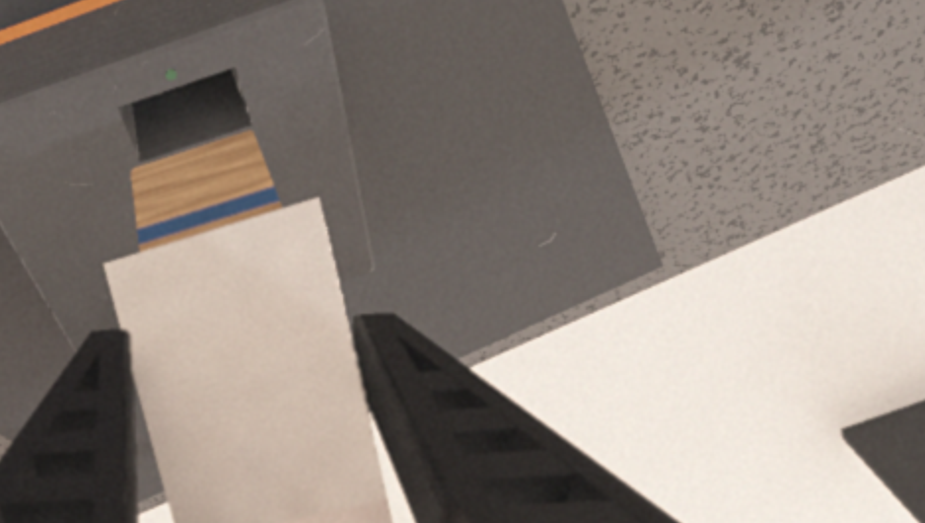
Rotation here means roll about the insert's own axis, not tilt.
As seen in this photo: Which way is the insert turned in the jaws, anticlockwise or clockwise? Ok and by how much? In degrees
Anticlockwise, 16 deg
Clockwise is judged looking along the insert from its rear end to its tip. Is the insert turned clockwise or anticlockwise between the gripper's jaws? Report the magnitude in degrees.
Anticlockwise, 16 deg
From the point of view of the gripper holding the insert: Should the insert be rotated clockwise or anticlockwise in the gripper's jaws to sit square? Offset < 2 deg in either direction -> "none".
Clockwise
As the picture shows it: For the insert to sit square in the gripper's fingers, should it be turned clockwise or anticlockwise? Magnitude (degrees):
Clockwise, 16 deg
